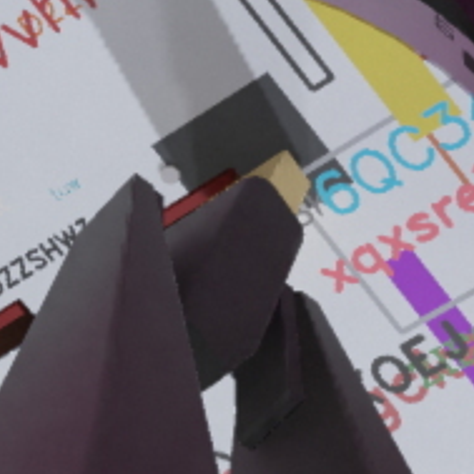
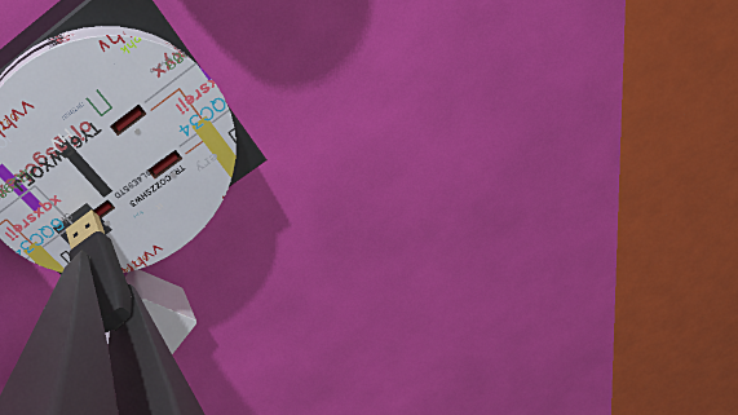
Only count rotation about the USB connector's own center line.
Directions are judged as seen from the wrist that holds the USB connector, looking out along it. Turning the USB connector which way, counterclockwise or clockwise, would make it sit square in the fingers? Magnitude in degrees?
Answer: 12° counterclockwise
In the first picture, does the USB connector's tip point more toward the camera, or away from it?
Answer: away
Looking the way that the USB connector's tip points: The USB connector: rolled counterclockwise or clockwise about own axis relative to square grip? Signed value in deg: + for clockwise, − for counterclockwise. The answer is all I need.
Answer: 12
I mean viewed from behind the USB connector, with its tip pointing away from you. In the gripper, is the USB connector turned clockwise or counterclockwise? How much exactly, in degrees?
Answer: 12° clockwise
